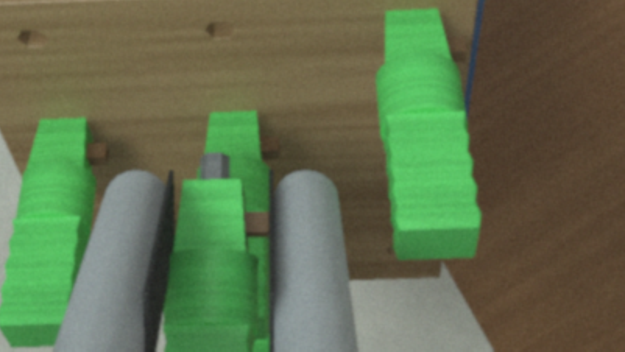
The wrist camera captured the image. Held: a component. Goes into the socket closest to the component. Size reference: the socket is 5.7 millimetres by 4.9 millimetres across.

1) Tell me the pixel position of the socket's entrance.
[220, 30]

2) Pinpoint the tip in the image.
[215, 156]

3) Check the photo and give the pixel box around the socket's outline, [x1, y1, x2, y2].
[205, 22, 234, 38]

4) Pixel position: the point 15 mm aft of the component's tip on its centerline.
[212, 247]

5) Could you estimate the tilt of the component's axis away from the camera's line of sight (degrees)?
71

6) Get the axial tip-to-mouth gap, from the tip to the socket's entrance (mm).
26.0

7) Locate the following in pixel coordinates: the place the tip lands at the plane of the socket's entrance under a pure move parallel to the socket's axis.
[219, 31]

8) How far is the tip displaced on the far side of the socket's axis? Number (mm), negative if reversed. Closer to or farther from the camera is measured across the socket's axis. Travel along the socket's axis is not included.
0.1

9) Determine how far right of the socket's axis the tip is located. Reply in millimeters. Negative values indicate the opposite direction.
-0.2

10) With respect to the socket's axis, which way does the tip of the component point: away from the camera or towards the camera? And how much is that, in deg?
11 deg towards

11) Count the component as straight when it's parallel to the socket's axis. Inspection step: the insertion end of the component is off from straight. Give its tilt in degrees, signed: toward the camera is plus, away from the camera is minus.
11°
